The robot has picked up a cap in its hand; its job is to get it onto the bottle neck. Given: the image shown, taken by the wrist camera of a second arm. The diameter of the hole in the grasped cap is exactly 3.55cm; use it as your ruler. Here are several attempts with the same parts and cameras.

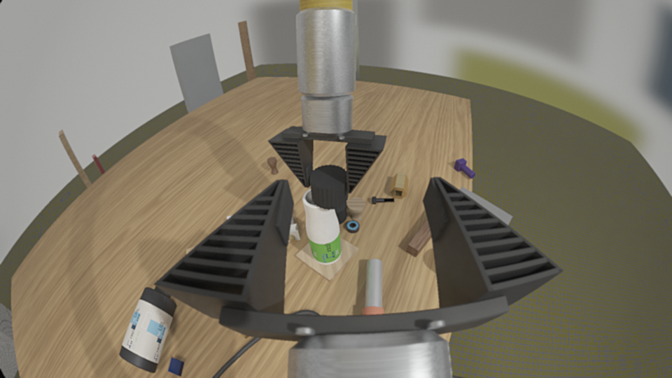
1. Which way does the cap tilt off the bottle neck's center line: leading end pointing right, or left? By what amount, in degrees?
Left, 3°
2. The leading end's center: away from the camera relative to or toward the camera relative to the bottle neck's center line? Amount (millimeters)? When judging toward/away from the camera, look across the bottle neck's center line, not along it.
Toward, 5 mm
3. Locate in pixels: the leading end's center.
(329, 196)
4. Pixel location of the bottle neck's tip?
(317, 196)

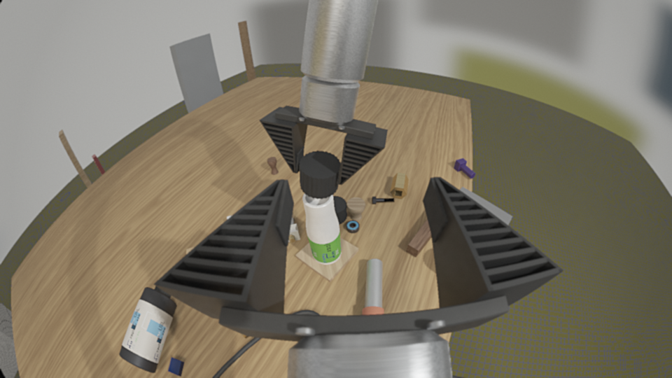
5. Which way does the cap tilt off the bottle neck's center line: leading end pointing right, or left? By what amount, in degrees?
Left, 7°
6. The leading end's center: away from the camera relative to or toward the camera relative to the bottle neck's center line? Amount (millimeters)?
Toward, 5 mm
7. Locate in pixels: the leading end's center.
(319, 184)
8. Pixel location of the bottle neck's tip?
(317, 196)

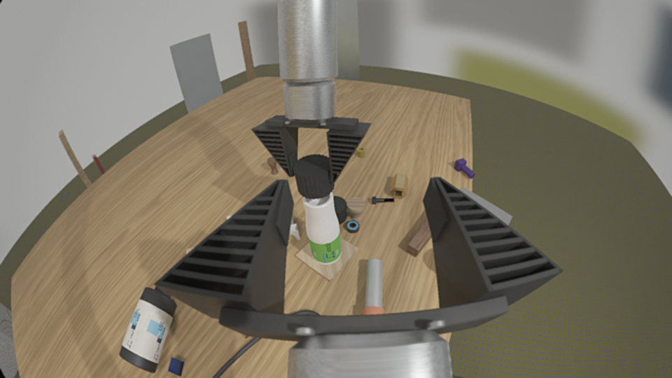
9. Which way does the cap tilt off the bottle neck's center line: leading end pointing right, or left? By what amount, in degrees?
0°
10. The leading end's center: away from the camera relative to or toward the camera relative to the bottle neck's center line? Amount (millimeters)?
0 mm
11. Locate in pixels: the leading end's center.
(316, 186)
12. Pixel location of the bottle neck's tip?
(317, 196)

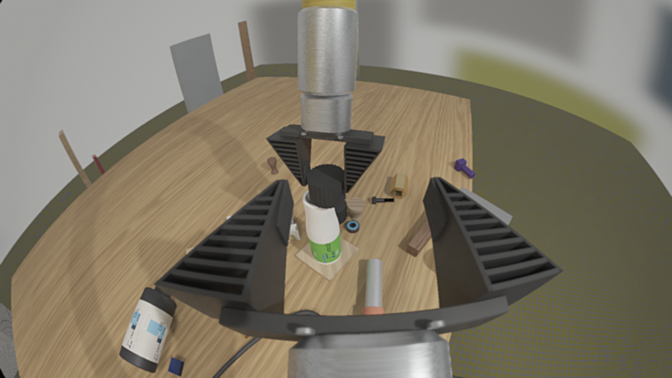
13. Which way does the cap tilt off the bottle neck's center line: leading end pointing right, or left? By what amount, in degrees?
Left, 2°
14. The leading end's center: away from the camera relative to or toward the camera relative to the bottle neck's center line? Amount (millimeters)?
Toward, 4 mm
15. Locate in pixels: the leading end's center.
(327, 195)
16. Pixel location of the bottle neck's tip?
(317, 196)

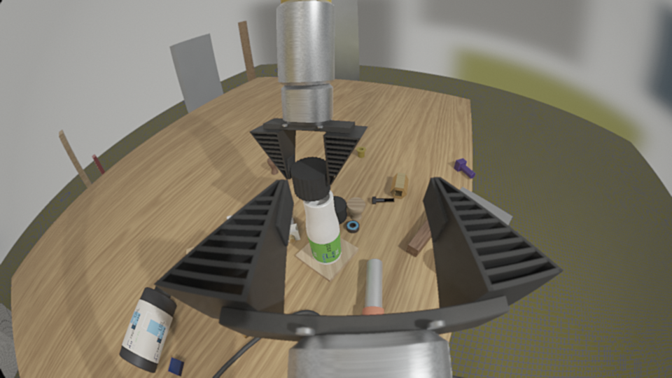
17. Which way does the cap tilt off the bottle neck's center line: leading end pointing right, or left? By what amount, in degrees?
Left, 2°
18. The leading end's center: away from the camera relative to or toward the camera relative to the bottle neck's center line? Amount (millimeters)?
Away, 1 mm
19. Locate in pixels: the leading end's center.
(312, 188)
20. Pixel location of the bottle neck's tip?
(317, 196)

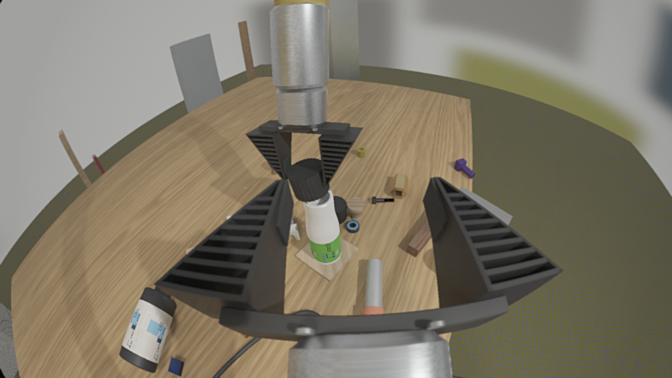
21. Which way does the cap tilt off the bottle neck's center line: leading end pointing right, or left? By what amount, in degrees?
Right, 8°
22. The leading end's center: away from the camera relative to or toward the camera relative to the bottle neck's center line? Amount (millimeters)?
Away, 2 mm
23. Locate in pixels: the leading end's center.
(312, 189)
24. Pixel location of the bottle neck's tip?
(317, 196)

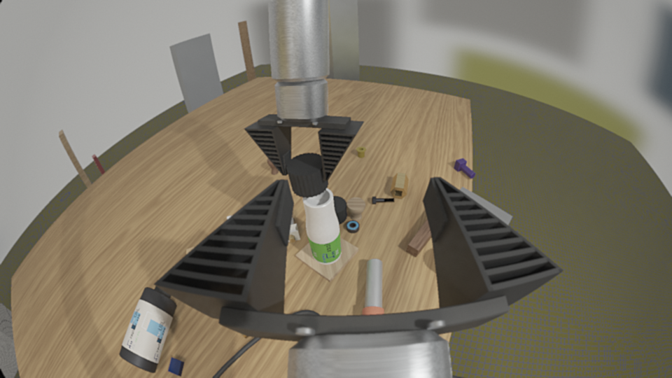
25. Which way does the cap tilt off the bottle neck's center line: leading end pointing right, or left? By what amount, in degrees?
Right, 1°
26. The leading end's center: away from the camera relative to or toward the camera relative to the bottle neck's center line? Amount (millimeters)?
Away, 2 mm
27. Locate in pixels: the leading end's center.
(310, 185)
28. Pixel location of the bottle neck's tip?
(317, 196)

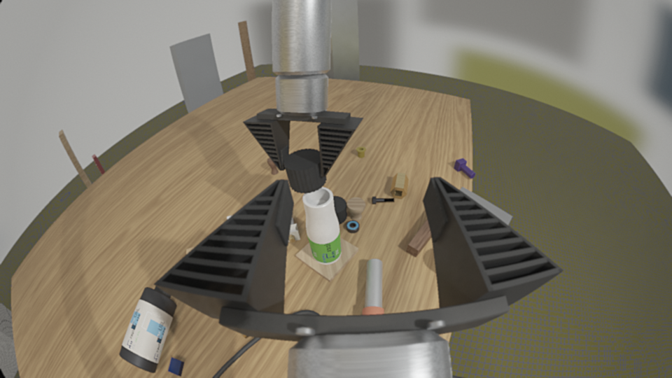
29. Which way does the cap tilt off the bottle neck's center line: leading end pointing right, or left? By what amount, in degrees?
Right, 2°
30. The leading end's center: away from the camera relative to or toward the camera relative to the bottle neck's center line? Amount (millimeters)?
Away, 3 mm
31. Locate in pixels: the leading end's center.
(308, 181)
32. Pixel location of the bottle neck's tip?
(317, 196)
